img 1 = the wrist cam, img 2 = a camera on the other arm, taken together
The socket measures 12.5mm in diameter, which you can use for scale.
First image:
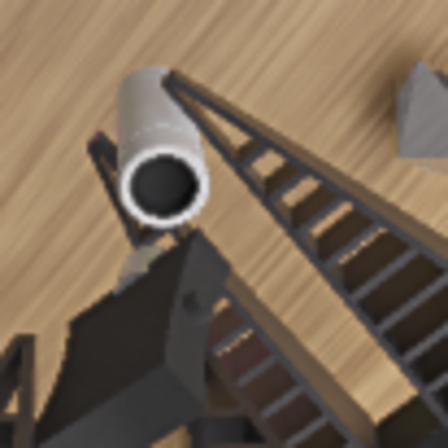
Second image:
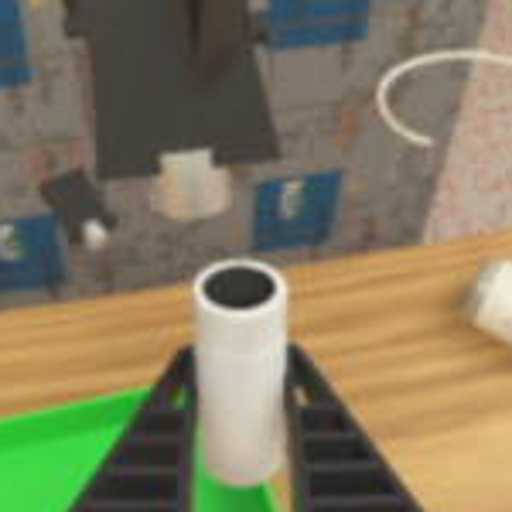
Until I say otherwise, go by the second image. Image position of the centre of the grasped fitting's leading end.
[195, 204]

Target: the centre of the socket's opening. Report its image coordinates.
[239, 287]

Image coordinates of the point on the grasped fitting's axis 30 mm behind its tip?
[166, 11]

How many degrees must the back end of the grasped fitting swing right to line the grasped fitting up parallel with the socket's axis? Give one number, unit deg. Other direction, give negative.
6

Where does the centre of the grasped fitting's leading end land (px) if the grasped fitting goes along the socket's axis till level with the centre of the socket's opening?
[199, 301]

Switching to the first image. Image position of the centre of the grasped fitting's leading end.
[155, 274]

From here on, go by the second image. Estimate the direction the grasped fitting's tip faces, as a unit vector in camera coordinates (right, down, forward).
[0.14, 0.91, 0.40]

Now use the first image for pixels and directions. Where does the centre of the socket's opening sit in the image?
[164, 186]

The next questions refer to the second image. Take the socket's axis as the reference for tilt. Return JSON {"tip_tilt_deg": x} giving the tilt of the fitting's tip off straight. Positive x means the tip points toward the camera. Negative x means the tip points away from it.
{"tip_tilt_deg": 9}

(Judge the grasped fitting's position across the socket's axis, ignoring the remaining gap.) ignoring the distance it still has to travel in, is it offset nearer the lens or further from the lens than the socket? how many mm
nearer the lens, 3.4 mm

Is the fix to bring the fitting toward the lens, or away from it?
Away from the lens, 3.4 mm.

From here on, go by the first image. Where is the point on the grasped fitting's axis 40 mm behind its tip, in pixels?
[115, 405]

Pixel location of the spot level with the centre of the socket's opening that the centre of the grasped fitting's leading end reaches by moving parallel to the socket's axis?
[149, 223]

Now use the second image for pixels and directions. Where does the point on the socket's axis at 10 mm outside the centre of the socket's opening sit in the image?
[238, 237]

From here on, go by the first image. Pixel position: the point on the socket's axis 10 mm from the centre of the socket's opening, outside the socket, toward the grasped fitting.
[167, 212]

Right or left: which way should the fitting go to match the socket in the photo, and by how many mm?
Right, 3.3 mm

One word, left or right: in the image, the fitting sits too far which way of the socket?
left
